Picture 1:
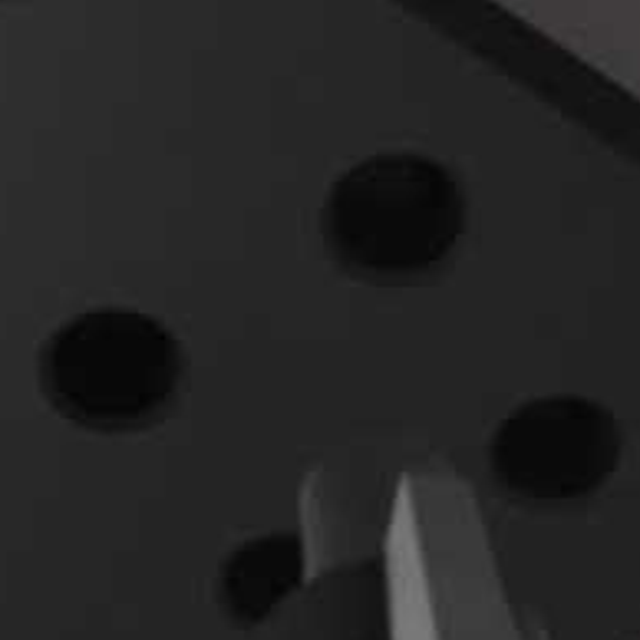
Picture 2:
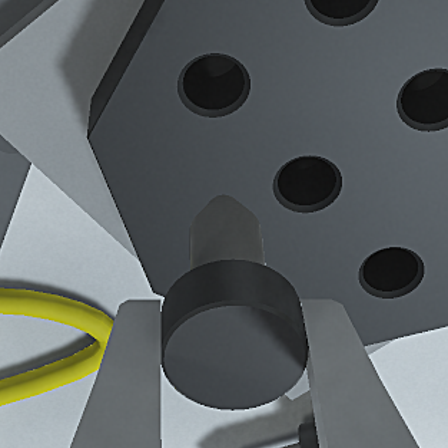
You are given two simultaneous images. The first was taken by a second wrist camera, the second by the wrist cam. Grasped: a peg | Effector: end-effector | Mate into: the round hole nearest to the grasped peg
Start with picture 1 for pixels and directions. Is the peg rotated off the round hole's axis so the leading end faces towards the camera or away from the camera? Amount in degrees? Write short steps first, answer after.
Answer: If it were straight, the peg would be seen about 36° from end-on
It's seen about 35° from end-on
Its tail end leans 36 - 35 = 1° towards the camera, so its leading end points away from the camera
Answer: Away, 1°

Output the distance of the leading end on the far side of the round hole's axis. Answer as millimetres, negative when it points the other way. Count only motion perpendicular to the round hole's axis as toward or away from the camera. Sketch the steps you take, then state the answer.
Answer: Picture 1: leading end at (374, 443), round hole at (399, 221)
Picture 2: leading end at (223, 207), round hole at (213, 85)
Let g be the gap along the axis, d the offset away from picture 1's camera, and s the offset to the right in picture 1
s ≈ -4.0 mm
In picture 1 it looks 16.4 mm out along the axis: 0.51 g + 0.86 d + 0.02 s = 16.4
In picture 2 it looks -0.4 mm across the axis (right is positive): 0.99 d - 0.16 s = -0.4
Solving: g = 34.1 mm, d = -1.1 mm
Answer: -1.1

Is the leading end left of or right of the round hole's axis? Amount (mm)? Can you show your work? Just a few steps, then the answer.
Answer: Leading end at (374, 443), round hole at (399, 221)
Gap along the axis ≈ 34.0 mm
Pushed straight in, it lands at (353, 216)
Its miss has a component of 45.1 px left
Scale that way ≈ 11.28 px/mm
Offset = 45.1 / 11.28 = 4.0 mm
Answer: Left, 4.0 mm
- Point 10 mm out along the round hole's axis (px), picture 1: (406, 280)
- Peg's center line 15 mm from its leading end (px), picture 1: (387, 567)
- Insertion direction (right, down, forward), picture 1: [0.00, -0.50, 0.87]
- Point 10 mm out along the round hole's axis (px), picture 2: (216, 112)
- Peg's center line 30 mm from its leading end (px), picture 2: (232, 332)
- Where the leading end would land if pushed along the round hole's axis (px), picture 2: (213, 104)
